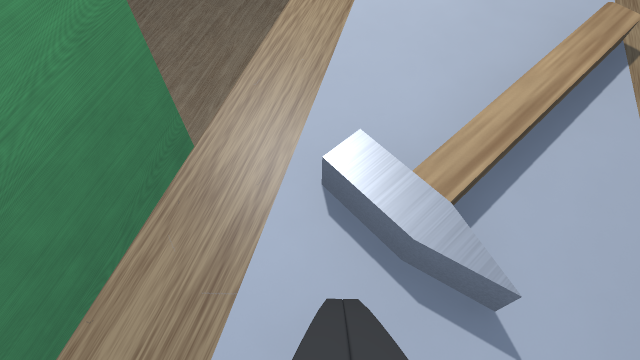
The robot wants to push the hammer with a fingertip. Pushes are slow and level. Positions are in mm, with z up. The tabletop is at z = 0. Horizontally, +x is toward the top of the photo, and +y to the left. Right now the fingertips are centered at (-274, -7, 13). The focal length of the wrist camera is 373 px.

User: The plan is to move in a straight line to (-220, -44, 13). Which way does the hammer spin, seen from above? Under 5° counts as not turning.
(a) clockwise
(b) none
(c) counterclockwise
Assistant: b

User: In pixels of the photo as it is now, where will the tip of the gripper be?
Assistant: (410, 199)

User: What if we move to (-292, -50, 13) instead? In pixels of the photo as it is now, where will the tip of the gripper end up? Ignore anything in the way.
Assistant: (446, 350)
